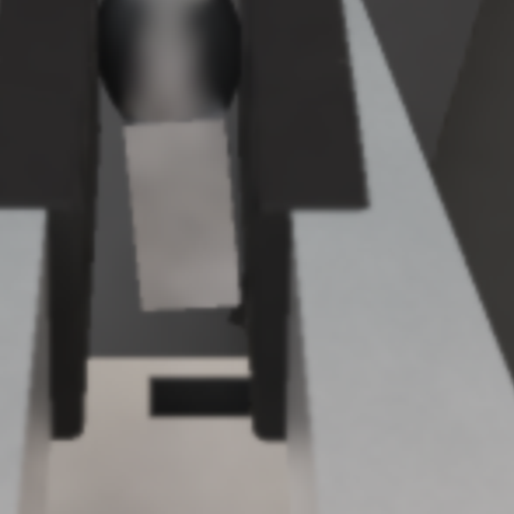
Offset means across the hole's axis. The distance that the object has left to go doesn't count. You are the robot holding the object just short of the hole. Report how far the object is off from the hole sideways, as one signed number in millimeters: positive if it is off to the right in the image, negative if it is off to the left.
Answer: -0.9 mm
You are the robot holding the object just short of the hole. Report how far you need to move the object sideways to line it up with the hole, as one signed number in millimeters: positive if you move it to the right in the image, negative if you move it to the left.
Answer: +0.9 mm
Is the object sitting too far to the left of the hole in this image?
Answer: Yes
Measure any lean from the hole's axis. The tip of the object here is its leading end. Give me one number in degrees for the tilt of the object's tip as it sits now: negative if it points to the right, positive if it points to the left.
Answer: -5°
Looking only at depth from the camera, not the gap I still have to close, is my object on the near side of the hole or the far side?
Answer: It's on the near side.
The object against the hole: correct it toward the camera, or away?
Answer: away
